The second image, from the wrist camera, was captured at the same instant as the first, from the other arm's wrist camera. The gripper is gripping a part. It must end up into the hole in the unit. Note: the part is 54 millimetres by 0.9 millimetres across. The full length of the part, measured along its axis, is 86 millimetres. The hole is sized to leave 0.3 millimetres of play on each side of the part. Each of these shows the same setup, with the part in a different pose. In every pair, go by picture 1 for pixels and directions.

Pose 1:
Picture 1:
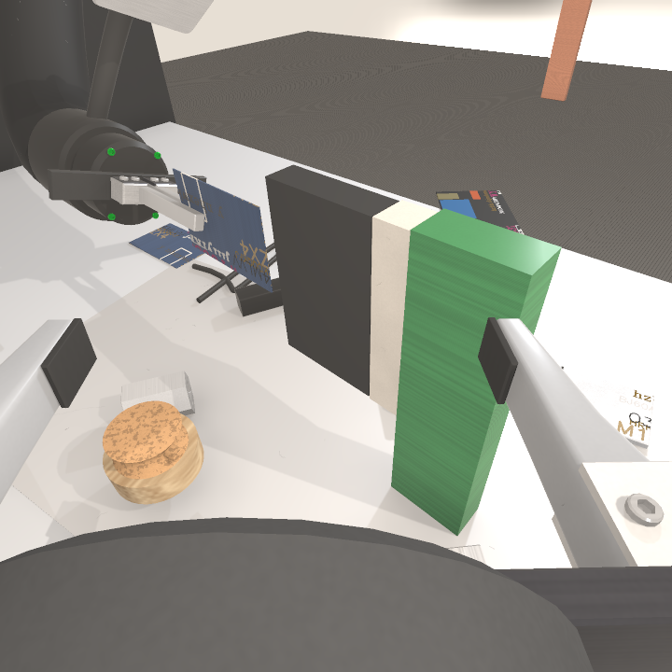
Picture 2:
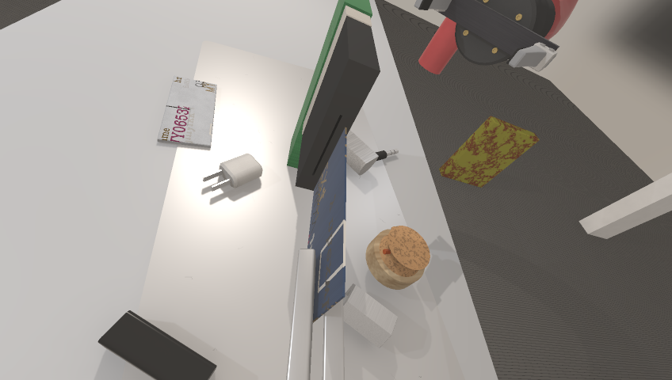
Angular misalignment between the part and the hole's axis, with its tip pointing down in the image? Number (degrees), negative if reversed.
0

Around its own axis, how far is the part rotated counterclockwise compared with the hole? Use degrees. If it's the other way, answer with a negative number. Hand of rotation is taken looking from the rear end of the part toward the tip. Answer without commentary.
0

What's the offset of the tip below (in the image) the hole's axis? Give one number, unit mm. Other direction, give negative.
-5.1

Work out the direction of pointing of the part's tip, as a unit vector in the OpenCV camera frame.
[0.72, 0.43, -0.55]

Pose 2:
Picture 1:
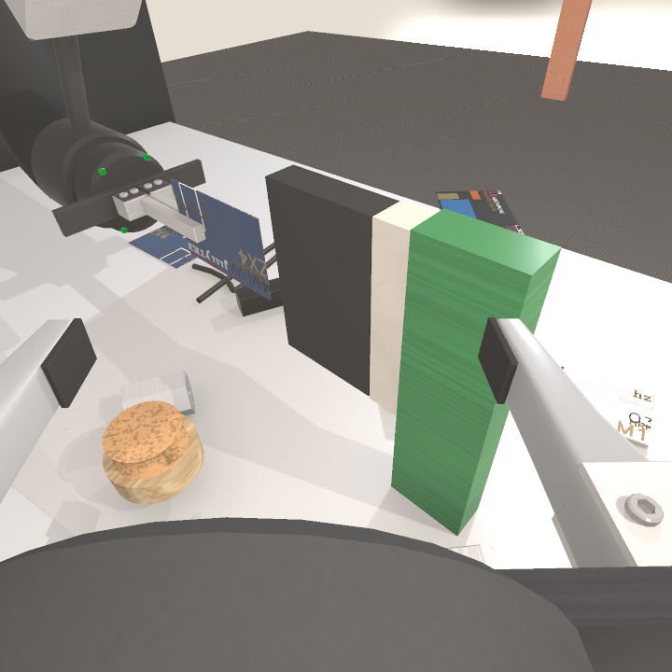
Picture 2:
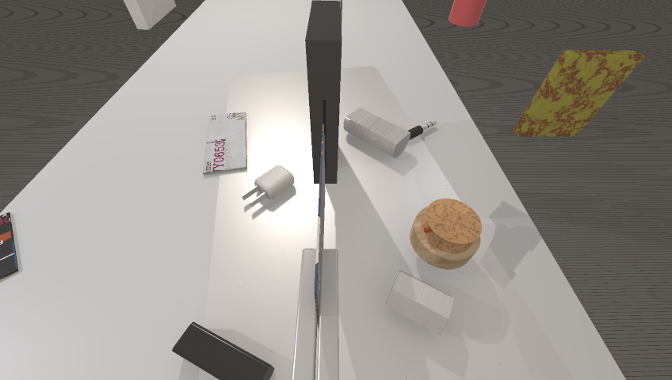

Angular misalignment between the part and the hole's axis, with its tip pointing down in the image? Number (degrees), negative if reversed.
0

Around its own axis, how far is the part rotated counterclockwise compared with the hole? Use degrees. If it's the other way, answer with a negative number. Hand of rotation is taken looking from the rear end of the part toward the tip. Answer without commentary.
0

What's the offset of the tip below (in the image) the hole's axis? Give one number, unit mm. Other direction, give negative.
0.0

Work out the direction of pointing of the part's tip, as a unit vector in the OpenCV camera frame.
[0.73, 0.43, -0.53]

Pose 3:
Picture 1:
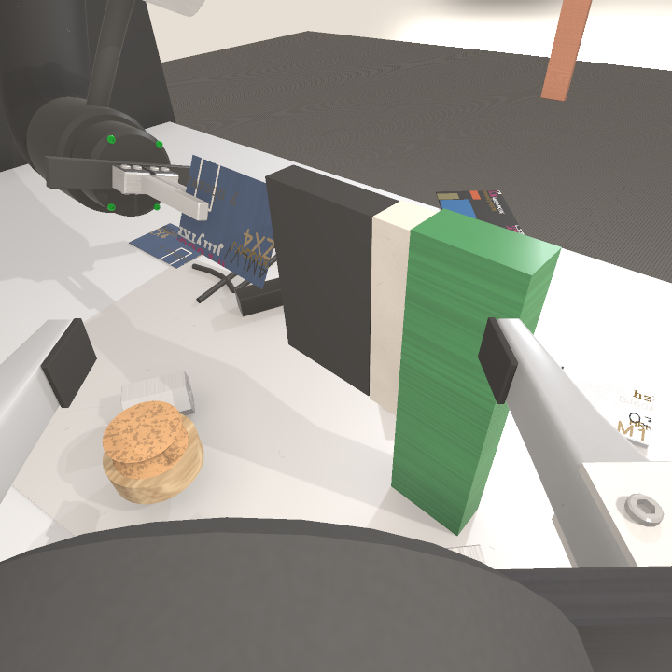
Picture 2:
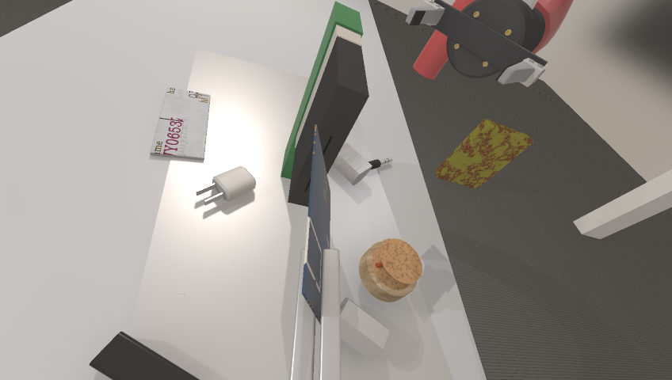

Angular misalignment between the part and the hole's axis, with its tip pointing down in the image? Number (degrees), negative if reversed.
0

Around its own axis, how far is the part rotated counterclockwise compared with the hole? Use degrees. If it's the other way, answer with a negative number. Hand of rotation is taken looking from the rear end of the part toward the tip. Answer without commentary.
28

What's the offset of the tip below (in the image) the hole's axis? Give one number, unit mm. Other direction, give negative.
-12.3

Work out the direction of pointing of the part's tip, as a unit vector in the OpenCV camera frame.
[0.73, 0.43, -0.53]

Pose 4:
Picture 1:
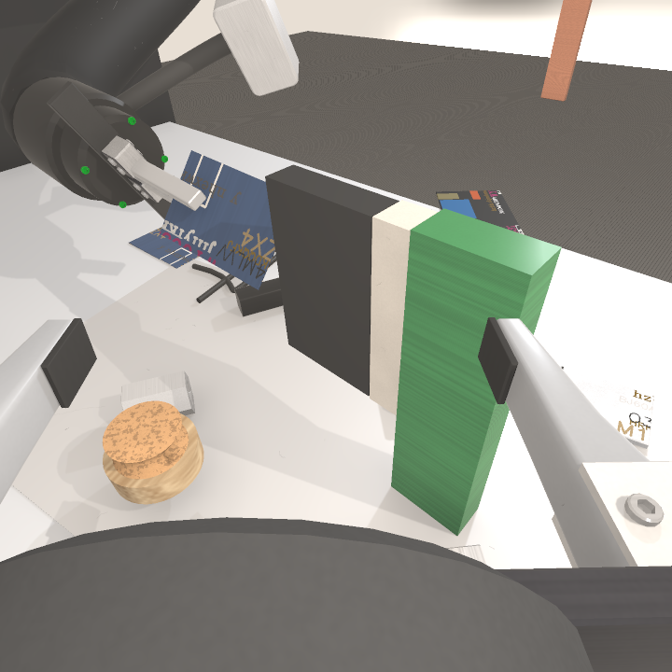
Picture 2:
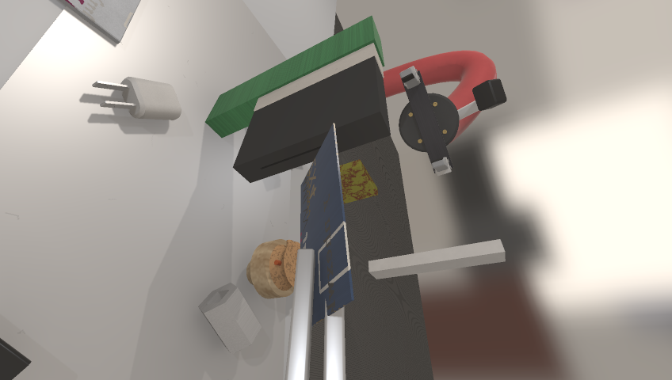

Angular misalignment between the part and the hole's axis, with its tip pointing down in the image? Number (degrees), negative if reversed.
0

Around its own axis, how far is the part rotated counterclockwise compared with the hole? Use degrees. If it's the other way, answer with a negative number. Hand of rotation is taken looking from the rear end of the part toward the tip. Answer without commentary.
40

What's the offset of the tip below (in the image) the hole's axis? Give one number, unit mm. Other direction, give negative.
-12.3

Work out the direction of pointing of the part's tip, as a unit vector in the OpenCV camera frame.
[0.78, 0.45, -0.43]

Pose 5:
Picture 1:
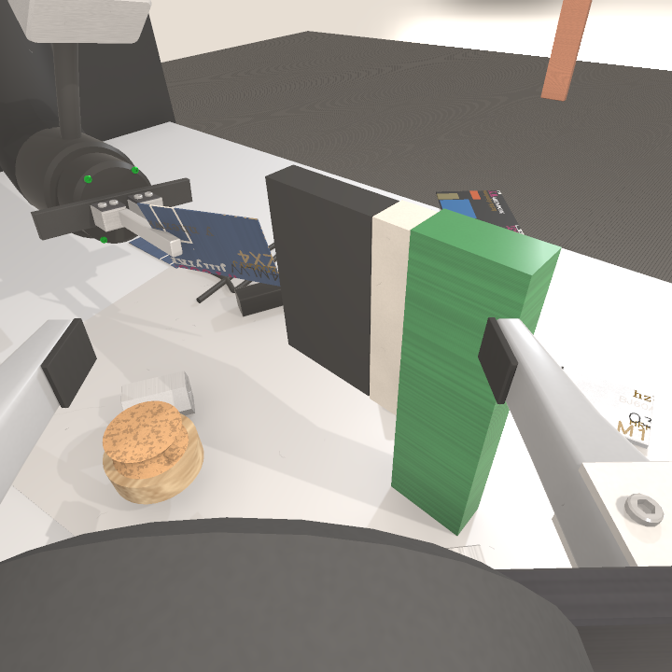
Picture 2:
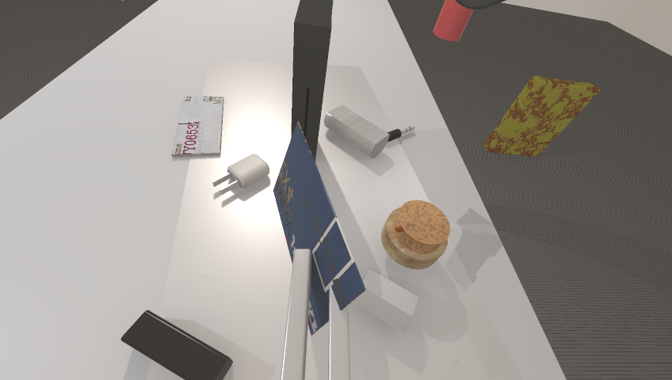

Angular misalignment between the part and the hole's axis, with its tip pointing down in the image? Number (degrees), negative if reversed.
-16

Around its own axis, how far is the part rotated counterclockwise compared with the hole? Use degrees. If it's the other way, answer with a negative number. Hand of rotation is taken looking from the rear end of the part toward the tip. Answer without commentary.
-14

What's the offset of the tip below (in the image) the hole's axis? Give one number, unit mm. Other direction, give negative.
-5.3

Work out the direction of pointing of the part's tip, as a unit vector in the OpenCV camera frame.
[0.91, 0.20, -0.35]
